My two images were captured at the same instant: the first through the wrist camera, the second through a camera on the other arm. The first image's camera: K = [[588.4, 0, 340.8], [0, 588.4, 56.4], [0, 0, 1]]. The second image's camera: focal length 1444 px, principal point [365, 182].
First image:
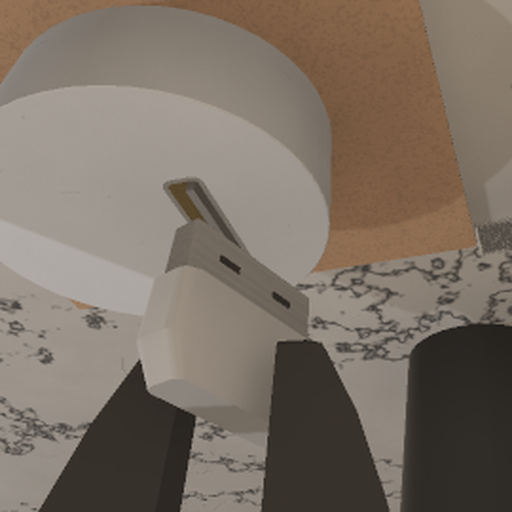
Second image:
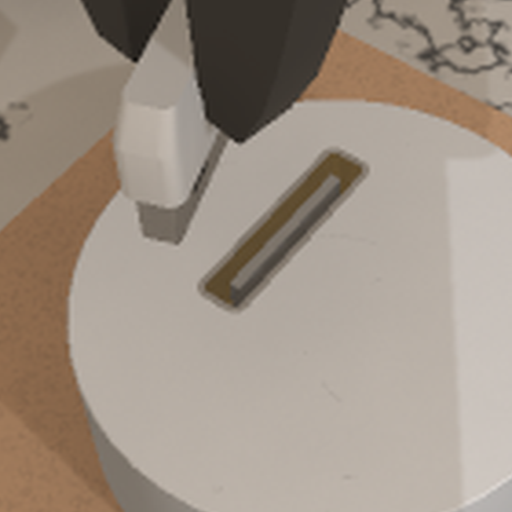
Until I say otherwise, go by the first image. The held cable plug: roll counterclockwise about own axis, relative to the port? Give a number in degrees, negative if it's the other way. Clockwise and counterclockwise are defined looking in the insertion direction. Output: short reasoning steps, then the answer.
Across its leading end, its midline runs from [186, 222] to [299, 302]
Matched to the port, that would run from [212, 214] to [276, 308]
So it's rolled about 19° counterclockwise
=> 19
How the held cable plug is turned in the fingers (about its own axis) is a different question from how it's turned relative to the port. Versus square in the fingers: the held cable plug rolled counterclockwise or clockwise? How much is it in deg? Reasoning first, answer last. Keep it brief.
Across its leading end, its midline runs from [186, 222] to [299, 302]
Square in the fingers, that would run from [226, 212] to [264, 310]
So it's rolled about 28° counterclockwise
=> 28 deg counterclockwise
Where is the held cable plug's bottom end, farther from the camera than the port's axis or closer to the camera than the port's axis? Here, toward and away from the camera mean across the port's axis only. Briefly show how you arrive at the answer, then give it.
The first image: leading end at [247, 265], port at [214, 230]
The second image: leading end at [200, 157], port at [286, 226]
Let g be the gap along the axis, d the offset away from the first image's camera, and s the offset to the right in the first image
s ≈ 8.0 mm
In the first image it looks 5.6 mm out along the axis: 0.82 g + 0.57 d - 0.02 s = 5.6
In the second image it looks -12.6 mm across the axis (right is positive): 0.93 d - 0.37 s = -12.6
Solving: g = 14.2 mm, d = -10.4 mm
=> closer
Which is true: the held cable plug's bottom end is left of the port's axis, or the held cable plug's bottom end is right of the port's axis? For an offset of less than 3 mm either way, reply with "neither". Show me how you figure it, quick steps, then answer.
Leading end at [247, 265], port at [214, 230]
Gap along the axis ≈ 14.1 mm
Pushed straight in, it lands at [255, 207]
Its miss has a component of 36.6 px right
Scale that way ≈ 4.57 px/mm
Offset = 36.6 / 4.57 = 8.0 mm
=> right
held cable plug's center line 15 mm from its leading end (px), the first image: [236, 341]
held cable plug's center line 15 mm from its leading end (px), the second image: [191, 91]
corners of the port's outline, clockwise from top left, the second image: [332, 150], [365, 169], [236, 309], [201, 288]
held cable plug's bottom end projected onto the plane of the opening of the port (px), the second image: [207, 214]
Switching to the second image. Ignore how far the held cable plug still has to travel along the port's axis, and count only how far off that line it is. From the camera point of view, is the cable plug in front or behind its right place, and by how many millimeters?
Behind, 4.1 mm
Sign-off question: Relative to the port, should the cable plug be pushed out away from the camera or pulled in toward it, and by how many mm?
In toward the camera, 4.1 mm
